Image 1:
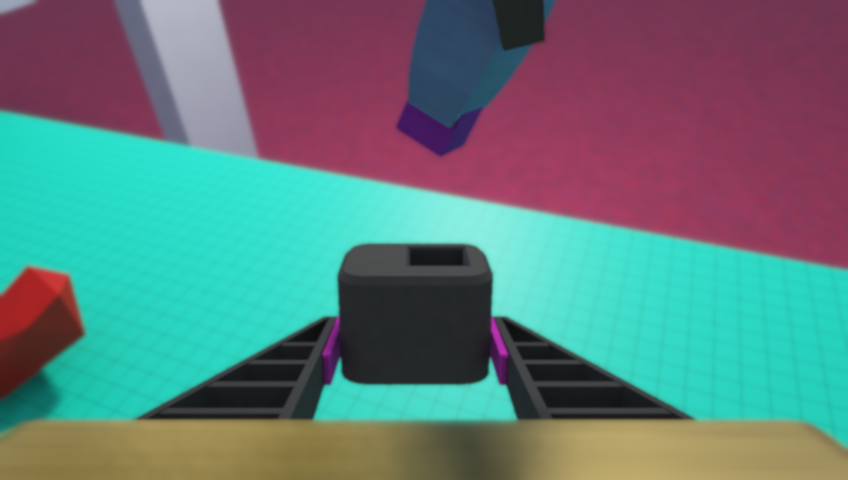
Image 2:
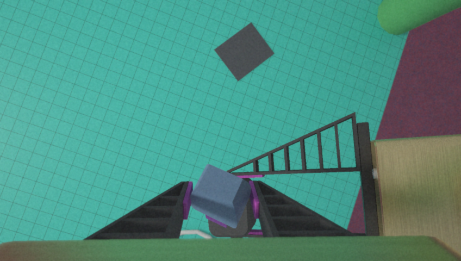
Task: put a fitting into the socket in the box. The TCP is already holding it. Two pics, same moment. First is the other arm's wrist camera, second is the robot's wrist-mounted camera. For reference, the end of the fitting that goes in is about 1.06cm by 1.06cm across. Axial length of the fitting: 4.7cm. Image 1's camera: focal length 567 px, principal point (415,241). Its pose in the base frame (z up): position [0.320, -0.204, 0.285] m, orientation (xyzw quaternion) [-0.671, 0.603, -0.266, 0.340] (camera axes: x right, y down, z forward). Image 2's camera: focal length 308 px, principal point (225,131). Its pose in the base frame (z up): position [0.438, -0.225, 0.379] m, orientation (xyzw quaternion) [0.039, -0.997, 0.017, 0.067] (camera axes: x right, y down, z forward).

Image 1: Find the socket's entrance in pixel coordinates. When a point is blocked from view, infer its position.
(437,255)
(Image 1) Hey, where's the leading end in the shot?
(429,138)
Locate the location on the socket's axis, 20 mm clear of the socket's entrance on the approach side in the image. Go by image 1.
(438,163)
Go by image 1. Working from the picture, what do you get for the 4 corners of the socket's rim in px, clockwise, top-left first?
(409,247), (463,247), (468,265), (408,265)
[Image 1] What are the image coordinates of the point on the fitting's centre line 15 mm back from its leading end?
(463,66)
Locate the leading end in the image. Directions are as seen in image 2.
(220,213)
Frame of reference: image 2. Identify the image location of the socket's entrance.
(224,200)
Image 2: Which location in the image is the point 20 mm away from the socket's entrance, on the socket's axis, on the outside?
(214,207)
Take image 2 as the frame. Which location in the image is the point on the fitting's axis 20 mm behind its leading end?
(220,202)
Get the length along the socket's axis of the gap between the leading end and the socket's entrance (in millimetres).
25.6
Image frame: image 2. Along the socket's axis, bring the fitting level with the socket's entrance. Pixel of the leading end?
(232,204)
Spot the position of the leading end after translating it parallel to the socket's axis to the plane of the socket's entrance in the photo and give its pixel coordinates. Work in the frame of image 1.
(429,263)
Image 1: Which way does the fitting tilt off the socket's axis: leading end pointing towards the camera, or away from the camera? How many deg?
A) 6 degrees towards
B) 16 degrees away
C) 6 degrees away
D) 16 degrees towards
B
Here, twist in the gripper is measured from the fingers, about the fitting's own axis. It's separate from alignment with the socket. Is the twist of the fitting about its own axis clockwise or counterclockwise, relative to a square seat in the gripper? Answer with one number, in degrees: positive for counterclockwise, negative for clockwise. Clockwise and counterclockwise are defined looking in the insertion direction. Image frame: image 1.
-26
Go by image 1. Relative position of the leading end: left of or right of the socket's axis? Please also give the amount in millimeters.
1.7 mm left
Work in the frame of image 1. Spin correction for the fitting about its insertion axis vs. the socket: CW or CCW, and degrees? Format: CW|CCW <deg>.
CCW 26
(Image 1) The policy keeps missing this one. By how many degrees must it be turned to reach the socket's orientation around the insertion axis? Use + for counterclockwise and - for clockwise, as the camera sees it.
26°
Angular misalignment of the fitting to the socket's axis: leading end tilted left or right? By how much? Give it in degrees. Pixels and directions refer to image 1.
24 degrees left
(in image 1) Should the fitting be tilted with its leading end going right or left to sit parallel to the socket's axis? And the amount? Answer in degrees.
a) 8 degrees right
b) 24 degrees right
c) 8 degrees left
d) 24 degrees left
b
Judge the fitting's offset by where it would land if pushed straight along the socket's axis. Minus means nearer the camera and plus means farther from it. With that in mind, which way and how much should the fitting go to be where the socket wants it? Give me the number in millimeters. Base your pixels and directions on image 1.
+4.7 mm
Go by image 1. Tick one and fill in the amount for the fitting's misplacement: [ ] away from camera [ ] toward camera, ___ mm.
Toward camera, 4.7 mm
